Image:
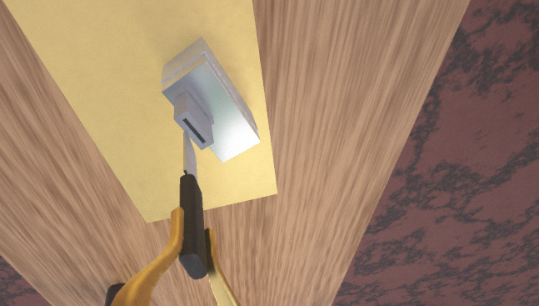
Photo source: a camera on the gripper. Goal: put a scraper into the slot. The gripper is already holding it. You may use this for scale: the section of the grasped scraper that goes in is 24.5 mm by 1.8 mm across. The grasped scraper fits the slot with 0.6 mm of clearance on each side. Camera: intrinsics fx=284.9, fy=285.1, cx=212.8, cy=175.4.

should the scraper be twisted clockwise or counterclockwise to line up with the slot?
counterclockwise

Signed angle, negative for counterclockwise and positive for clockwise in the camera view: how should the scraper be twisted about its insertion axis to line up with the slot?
-19°

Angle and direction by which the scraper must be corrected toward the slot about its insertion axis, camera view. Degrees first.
19° counterclockwise

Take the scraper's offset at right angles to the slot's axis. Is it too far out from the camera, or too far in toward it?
Too far out from the camera, 2.7 mm.

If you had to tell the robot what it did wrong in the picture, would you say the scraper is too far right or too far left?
I'd say it's too far left.

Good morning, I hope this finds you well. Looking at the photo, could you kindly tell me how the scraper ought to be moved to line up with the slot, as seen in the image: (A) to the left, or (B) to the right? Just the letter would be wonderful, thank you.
B

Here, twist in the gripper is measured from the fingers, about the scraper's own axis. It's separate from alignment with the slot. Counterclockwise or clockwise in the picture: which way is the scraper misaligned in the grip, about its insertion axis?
clockwise

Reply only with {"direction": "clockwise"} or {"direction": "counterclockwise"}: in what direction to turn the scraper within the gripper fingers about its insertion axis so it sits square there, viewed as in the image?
{"direction": "counterclockwise"}
